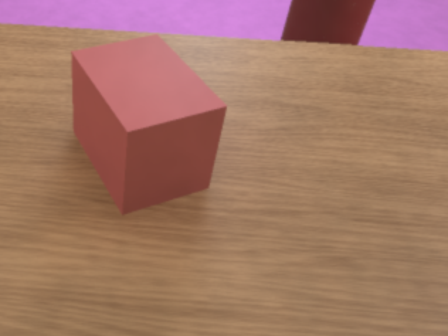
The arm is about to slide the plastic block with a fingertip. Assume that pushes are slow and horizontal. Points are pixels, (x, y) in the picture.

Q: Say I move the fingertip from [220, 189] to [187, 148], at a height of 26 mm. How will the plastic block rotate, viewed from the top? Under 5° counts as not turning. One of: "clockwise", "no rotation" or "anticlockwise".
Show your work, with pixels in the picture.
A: In the picture, it goes mostly up.
The center of mass is at [140, 120]. Projected to the push's height, it's at [139, 127].
The push's line passes right of the center of mass.
Pushing up, right of the center of mass, turns it counterclockwise.
Answer: anticlockwise
